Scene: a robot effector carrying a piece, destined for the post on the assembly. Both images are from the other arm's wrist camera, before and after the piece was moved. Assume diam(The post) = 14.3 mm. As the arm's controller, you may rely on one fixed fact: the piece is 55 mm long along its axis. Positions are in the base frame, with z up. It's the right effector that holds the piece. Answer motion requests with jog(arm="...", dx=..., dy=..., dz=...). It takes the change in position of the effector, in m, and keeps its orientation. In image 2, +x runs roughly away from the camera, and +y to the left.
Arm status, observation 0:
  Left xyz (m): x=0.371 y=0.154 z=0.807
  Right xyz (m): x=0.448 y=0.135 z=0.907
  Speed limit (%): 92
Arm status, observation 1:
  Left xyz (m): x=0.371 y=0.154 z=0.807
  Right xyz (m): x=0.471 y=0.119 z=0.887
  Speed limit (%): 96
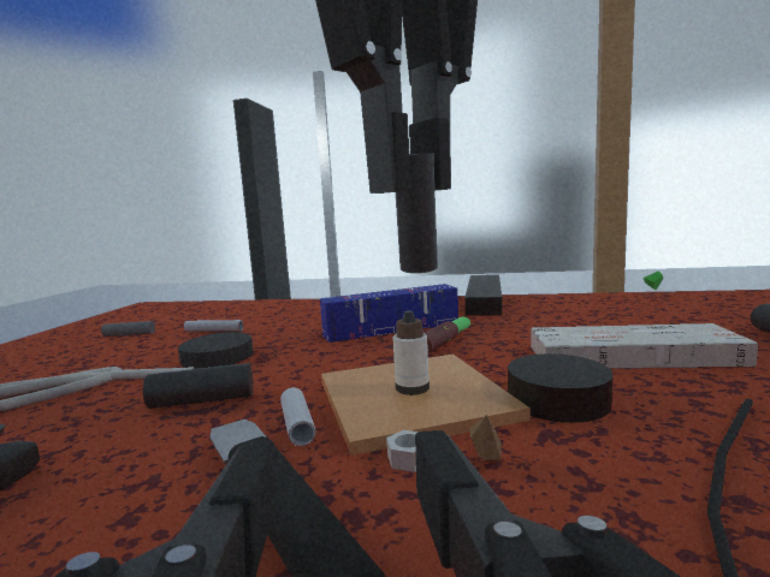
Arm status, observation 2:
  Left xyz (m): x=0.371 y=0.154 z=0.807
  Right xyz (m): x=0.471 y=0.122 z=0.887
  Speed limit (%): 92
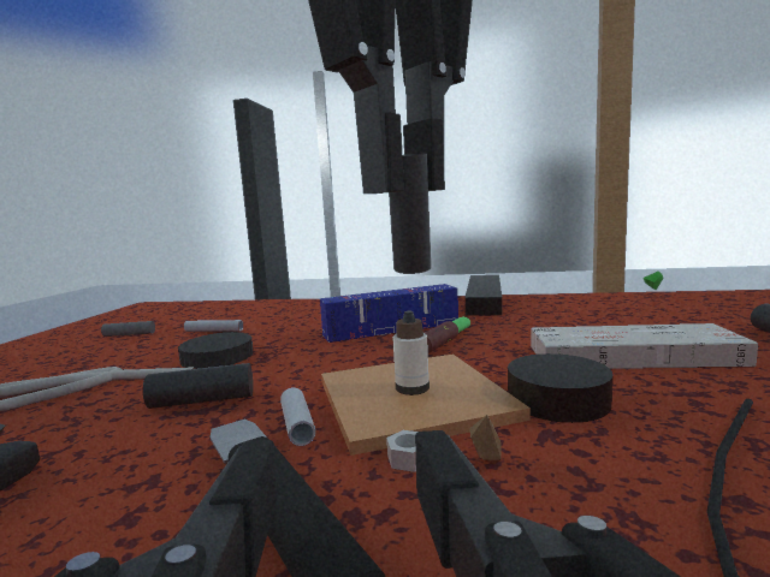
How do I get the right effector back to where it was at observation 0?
jog(arm="right", dx=-0.023, dy=0.013, dz=0.020)

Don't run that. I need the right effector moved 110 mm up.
jog(arm="right", dx=0.000, dy=0.000, dz=0.110)
